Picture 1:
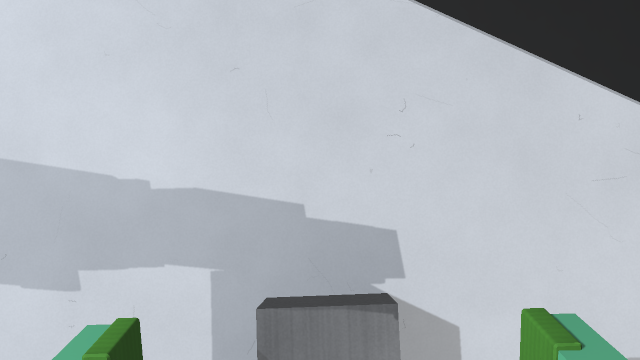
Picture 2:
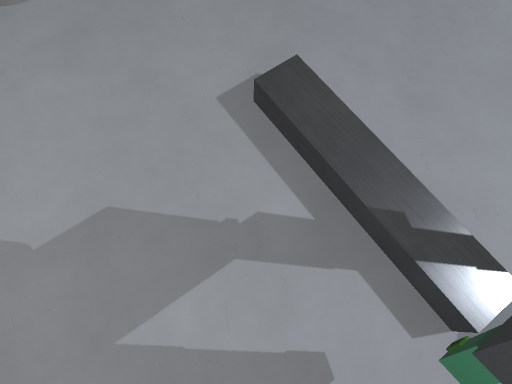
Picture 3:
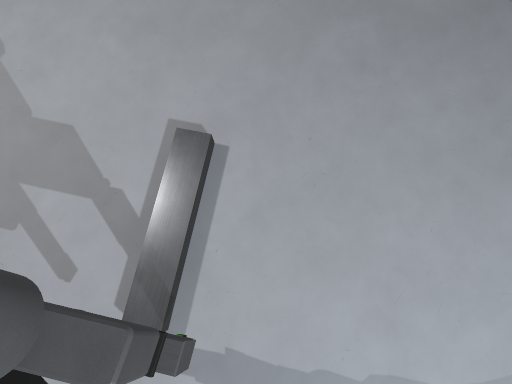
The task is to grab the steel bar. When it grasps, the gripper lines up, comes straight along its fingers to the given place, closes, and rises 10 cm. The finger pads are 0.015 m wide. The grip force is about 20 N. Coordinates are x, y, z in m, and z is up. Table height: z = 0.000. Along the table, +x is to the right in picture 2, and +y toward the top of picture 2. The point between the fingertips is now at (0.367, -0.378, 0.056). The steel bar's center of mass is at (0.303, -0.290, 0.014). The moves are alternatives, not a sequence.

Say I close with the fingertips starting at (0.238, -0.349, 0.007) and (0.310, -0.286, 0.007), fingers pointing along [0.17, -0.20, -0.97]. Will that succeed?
No.

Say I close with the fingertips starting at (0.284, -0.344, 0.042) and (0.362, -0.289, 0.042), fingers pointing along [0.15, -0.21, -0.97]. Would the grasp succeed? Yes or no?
No
